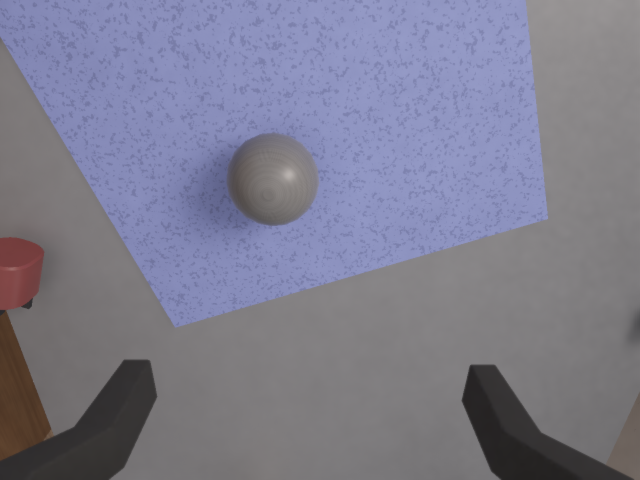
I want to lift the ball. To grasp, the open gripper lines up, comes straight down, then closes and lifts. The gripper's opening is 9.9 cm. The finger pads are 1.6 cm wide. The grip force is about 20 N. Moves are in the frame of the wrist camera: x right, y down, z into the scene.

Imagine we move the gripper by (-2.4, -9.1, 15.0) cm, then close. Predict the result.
It's held firmly, and lifts cleanly.
